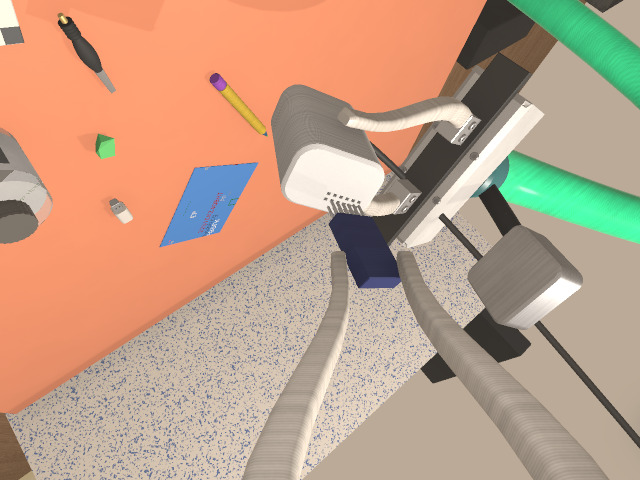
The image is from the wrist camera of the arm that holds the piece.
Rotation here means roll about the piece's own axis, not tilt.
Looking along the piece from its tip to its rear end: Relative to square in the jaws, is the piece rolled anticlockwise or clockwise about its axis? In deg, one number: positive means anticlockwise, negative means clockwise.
31.1
